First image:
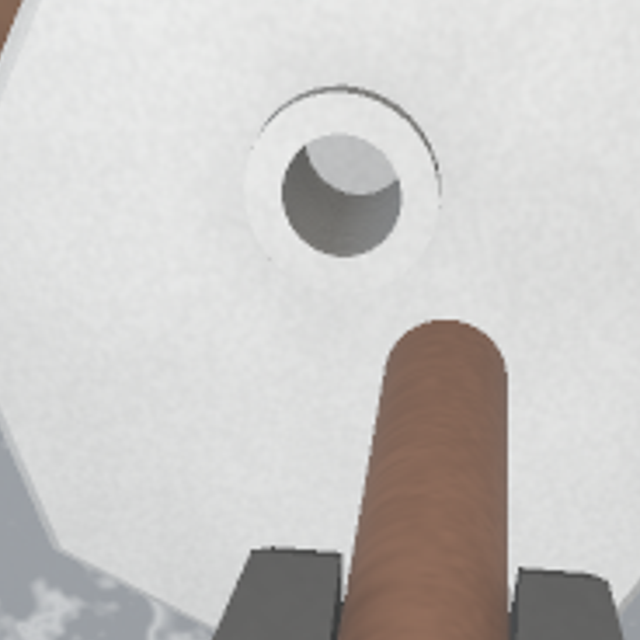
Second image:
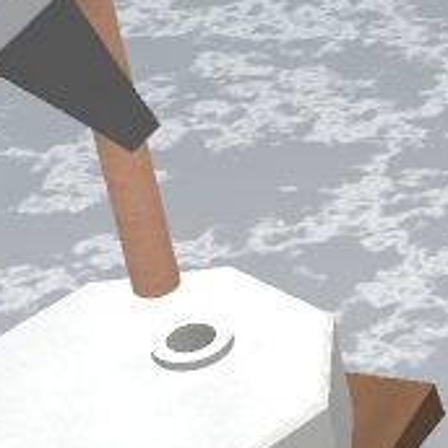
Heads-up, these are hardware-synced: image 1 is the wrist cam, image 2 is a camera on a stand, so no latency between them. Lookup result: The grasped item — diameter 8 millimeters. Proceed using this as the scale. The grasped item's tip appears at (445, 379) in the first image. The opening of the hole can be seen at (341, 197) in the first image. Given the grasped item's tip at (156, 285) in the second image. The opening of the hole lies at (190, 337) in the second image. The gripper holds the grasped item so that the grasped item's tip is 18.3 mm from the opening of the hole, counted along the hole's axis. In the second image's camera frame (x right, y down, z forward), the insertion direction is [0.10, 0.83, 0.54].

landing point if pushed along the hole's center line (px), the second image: (178, 373)
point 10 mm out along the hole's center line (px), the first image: (329, 239)
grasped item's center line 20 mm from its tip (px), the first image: (433, 523)
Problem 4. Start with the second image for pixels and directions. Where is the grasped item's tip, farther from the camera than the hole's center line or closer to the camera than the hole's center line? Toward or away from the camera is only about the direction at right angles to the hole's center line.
closer
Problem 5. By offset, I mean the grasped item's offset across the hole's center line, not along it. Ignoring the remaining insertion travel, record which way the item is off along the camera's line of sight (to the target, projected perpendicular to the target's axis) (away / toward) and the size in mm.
Toward, 10 mm
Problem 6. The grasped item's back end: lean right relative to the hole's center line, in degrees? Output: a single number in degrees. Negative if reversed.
0
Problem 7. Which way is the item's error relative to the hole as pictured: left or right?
Left
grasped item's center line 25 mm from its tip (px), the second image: (124, 157)
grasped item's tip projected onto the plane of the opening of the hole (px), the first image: (450, 285)
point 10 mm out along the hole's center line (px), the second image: (179, 290)
